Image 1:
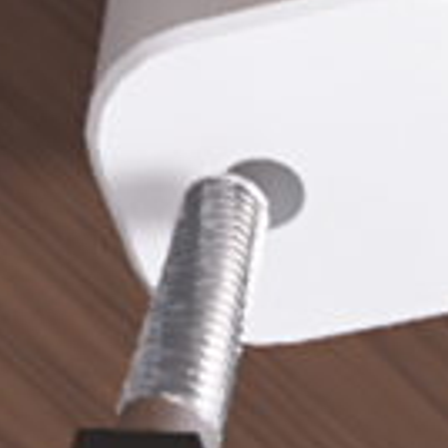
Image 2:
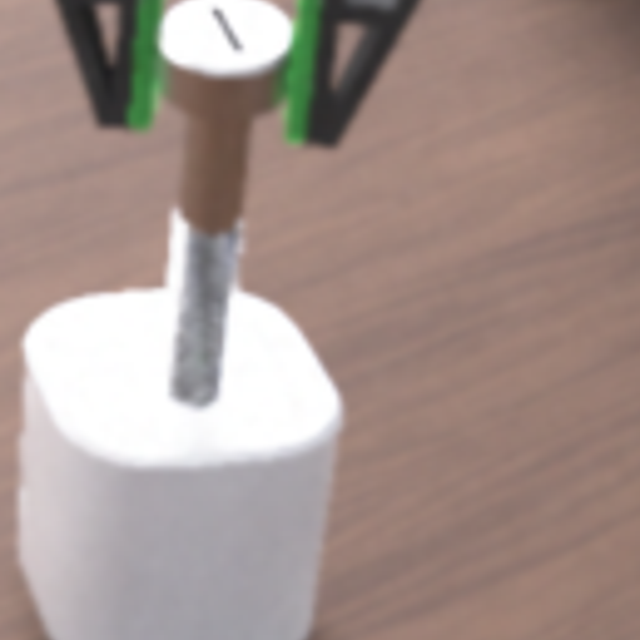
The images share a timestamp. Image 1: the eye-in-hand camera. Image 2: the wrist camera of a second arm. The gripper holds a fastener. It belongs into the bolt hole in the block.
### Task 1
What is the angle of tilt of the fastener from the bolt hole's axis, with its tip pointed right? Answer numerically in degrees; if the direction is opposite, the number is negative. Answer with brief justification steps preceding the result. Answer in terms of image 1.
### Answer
Tip at [225, 207]
20 mm back along its center line: [184, 365]
If it were straight, that would be at [222, 370]
The difference has a component of 38.1 px left
At about 12.9 px/mm, that's 38.1 / 12.9 = 3.0 mm
Its rear end leans asin(3.0 / 20) = 9° that way, so its tip points right
=> 9

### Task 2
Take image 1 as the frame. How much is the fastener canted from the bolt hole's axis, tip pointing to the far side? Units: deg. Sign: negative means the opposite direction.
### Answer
0
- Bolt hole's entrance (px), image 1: [260, 194]
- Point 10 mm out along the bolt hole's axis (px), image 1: [261, 267]
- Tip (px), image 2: [193, 389]
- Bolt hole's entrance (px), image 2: [194, 393]
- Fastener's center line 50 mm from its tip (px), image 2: [225, 51]
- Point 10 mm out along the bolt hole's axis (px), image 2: [201, 326]
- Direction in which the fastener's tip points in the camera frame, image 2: [-0.01, 0.70, 0.71]
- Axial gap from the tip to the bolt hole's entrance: 2.5 mm
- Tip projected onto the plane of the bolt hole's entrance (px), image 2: [191, 406]
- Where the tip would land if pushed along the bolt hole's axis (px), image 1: [226, 190]
